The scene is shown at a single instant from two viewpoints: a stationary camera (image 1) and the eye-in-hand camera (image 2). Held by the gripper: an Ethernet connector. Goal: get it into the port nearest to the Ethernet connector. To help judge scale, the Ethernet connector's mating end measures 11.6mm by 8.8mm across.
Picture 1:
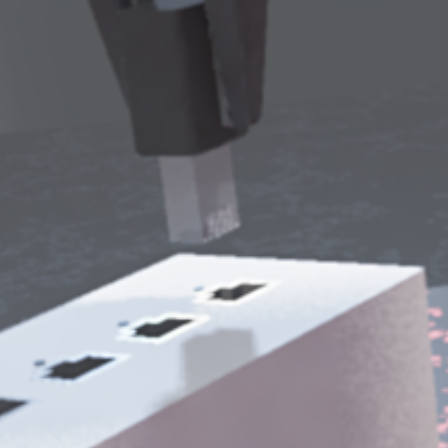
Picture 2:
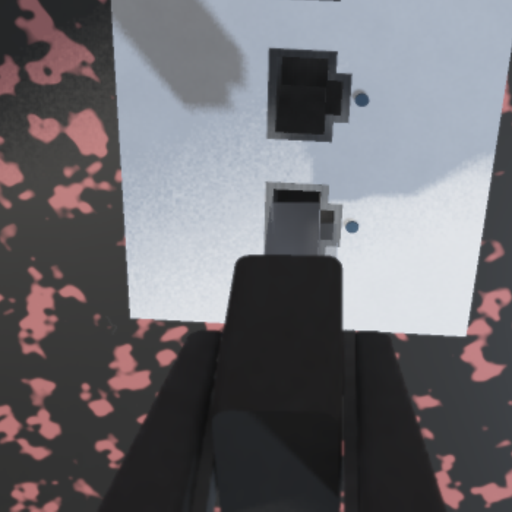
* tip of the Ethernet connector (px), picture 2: [296, 237]

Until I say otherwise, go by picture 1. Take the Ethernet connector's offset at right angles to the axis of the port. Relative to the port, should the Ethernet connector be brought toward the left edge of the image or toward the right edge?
It should be brought toward the right edge.
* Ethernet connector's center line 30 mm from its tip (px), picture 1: [181, 53]
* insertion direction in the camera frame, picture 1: [0.10, 0.91, 0.41]
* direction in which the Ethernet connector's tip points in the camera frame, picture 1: [0.10, 0.91, 0.41]
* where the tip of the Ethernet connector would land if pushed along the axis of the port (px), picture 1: [214, 302]
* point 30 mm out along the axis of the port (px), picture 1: [215, 119]

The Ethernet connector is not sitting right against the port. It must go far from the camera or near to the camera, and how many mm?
Far from the camera, by 4.9 mm.

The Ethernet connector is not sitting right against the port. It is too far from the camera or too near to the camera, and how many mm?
Too near to the camera, by 4.9 mm.
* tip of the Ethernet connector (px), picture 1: [205, 233]
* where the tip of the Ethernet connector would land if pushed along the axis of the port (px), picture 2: [300, 187]
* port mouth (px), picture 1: [238, 292]
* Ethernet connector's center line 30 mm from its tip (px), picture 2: [282, 410]
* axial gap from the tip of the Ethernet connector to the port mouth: 12.0 mm
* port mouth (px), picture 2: [295, 223]
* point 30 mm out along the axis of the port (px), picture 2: [284, 370]
